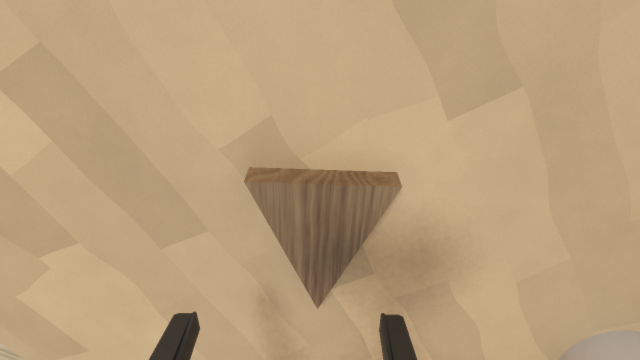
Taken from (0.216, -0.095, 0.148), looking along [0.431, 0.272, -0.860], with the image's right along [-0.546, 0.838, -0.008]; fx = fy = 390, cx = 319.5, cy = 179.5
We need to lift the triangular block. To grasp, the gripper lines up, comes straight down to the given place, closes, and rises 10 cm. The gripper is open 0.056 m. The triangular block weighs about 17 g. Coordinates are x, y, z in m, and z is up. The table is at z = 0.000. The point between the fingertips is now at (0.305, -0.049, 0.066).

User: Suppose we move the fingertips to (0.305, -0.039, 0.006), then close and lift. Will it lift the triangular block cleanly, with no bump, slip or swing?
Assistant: Yes.

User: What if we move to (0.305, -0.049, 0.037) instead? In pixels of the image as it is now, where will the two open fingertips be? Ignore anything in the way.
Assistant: (220, 255) and (370, 256)

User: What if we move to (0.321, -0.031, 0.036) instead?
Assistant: (243, 298) and (380, 299)
